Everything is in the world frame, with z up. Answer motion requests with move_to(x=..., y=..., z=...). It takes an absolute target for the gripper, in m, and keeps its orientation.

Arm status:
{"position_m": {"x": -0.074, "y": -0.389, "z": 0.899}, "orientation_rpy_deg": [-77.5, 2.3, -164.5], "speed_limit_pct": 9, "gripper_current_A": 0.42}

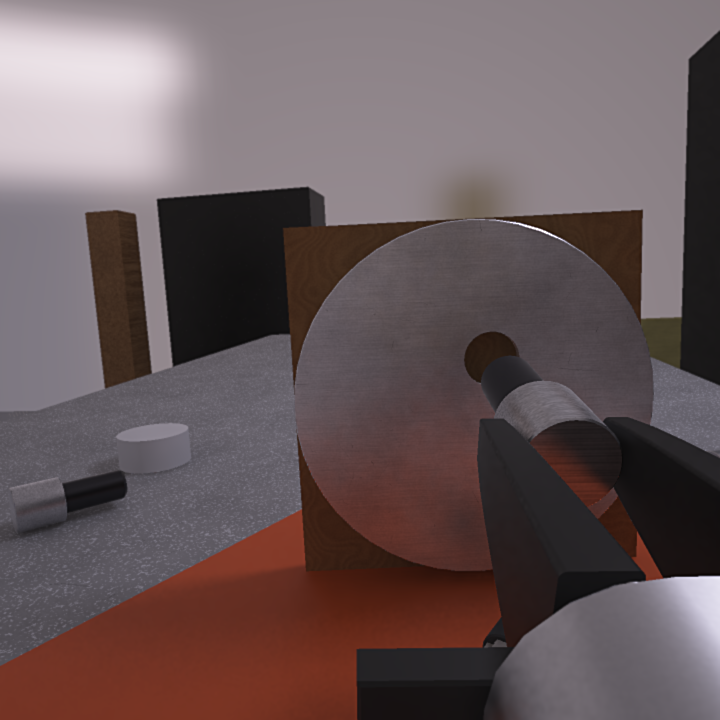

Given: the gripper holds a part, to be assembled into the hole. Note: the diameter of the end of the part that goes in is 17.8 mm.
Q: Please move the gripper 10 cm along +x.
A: move_to(x=0.026, y=-0.389, z=0.899)
